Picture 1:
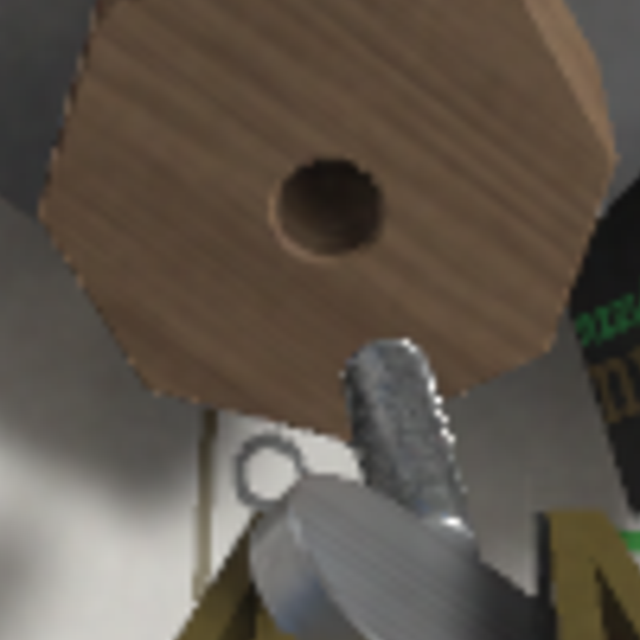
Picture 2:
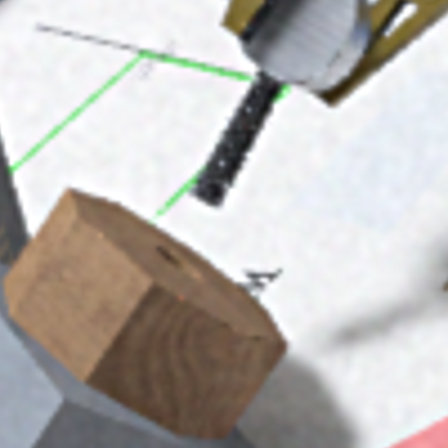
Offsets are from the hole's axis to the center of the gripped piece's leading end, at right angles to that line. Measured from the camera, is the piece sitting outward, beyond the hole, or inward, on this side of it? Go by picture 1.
Outward
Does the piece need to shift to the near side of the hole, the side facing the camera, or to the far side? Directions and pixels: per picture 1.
near
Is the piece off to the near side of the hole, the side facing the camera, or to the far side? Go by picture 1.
far
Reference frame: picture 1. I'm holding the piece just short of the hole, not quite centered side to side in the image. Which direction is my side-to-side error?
Rightward.
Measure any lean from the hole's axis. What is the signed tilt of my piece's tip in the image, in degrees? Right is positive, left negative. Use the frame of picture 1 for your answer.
-6°
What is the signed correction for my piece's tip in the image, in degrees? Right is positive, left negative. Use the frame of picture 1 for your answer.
6°
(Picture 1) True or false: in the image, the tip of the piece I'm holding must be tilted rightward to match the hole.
True
